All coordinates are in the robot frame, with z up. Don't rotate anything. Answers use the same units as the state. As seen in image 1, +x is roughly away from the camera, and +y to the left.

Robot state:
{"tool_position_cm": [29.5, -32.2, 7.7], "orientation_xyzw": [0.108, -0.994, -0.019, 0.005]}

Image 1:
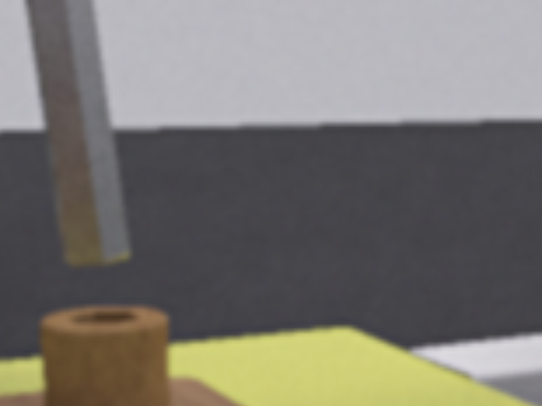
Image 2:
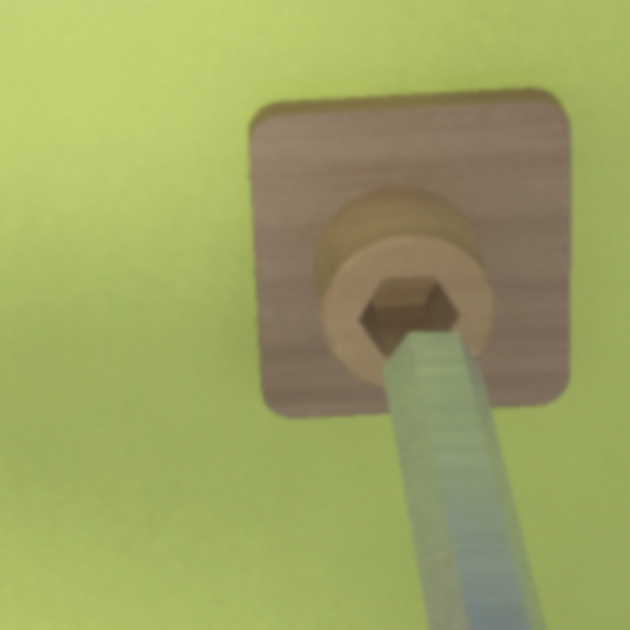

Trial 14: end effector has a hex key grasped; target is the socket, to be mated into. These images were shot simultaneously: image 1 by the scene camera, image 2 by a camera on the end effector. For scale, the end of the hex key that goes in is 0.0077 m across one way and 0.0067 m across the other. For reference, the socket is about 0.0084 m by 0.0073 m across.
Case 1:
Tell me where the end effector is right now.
[29.5, -32.2, 7.7]
